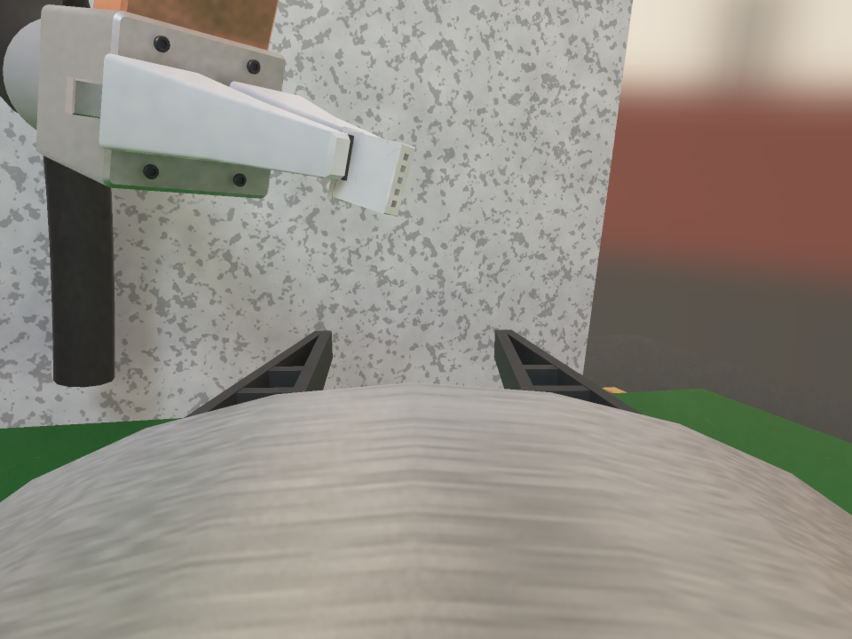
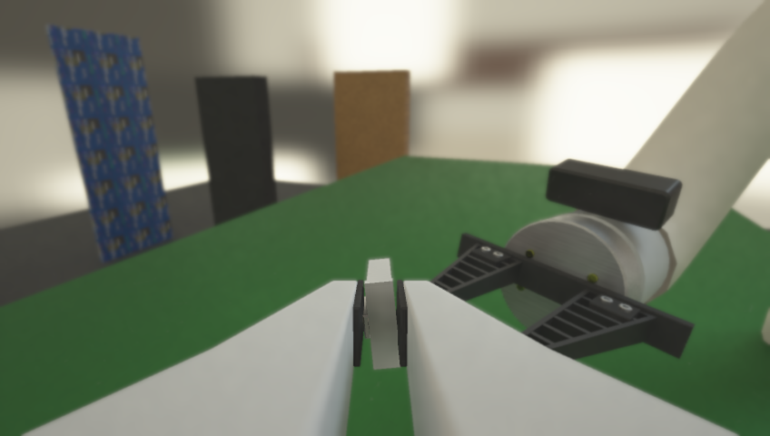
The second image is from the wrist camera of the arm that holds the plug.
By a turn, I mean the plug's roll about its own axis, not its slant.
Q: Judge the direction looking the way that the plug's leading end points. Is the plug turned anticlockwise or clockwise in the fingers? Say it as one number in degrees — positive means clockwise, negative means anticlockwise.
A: -5.6

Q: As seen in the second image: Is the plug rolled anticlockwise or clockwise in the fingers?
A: anticlockwise
